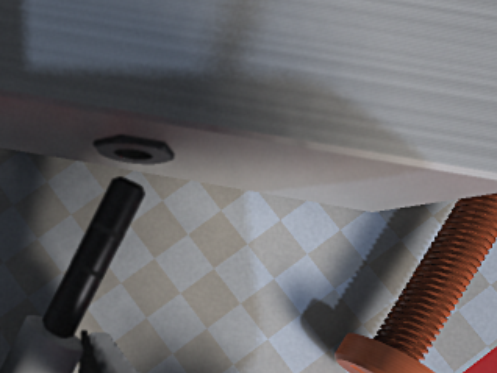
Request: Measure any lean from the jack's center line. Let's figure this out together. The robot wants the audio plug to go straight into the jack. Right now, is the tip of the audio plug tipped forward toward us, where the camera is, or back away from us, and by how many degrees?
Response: Forward toward us, 8 degrees.
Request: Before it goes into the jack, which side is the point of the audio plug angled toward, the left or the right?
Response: It's angled toward the right.
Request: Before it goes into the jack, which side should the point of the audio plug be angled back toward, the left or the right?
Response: It should be angled back toward the left.
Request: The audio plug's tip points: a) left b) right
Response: b
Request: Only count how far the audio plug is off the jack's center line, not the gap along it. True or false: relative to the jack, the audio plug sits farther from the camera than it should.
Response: True
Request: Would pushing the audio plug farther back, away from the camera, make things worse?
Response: Yes
